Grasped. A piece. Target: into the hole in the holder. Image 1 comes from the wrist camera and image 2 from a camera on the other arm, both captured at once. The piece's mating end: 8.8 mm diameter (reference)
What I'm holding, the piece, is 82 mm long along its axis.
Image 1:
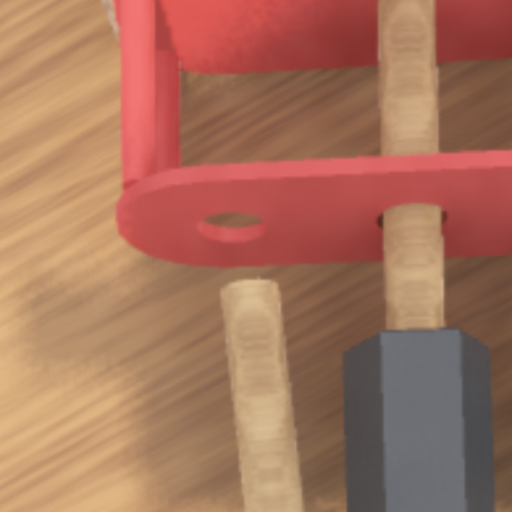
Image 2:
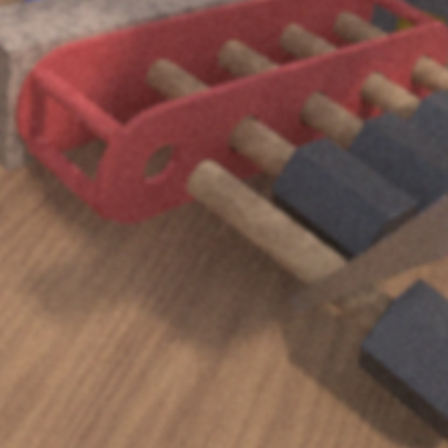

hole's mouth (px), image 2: [161, 164]
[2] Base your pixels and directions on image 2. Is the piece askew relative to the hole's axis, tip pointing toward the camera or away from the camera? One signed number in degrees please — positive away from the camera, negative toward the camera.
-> -6
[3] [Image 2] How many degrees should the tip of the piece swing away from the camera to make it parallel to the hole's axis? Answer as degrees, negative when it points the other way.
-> 6
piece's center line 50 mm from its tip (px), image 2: [374, 311]
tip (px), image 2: [200, 177]
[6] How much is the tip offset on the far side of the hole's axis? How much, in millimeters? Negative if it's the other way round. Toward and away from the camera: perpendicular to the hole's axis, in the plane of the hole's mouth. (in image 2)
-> 0.5
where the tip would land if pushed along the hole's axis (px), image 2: [171, 154]
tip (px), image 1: [249, 288]
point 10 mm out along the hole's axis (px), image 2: [190, 186]
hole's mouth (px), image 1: [233, 227]
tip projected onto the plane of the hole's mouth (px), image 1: [248, 221]
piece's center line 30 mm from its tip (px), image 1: [272, 487]
